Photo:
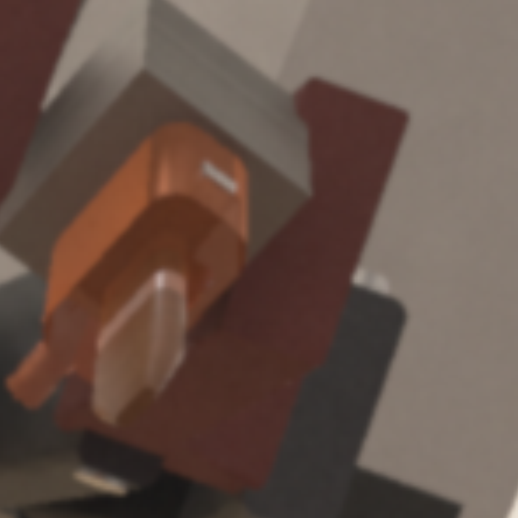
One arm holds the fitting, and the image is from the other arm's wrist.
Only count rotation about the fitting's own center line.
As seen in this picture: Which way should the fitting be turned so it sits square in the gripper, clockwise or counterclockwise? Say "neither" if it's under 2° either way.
counterclockwise
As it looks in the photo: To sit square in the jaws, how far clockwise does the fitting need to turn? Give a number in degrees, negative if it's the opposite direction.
-17
